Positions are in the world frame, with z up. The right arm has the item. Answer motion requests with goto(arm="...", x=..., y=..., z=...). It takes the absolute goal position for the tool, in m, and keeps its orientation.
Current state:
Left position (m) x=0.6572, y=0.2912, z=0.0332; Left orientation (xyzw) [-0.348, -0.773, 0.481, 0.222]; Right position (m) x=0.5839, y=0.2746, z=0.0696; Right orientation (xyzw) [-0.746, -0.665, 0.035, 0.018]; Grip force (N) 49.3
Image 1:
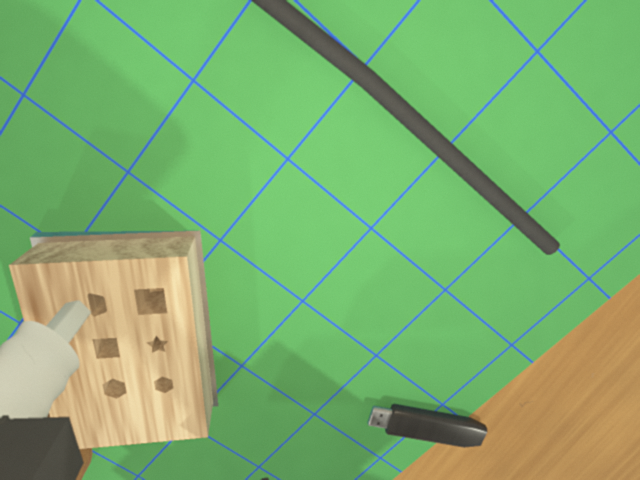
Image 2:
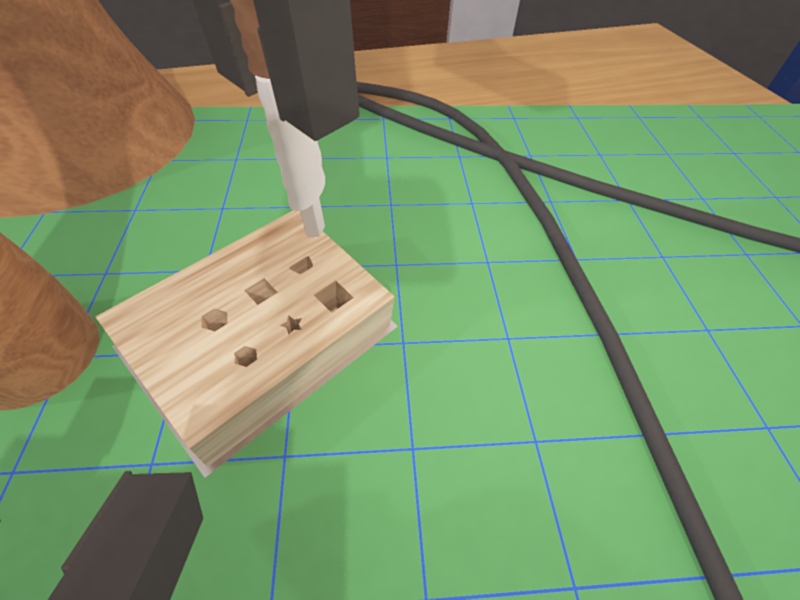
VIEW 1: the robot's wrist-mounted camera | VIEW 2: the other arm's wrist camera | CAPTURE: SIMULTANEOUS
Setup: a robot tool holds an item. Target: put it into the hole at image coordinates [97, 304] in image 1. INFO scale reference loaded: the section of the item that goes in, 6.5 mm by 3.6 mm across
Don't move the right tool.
goto(arm="right", x=0.5839, y=0.2746, z=0.0696)
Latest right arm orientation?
[-0.746, -0.665, 0.035, 0.018]
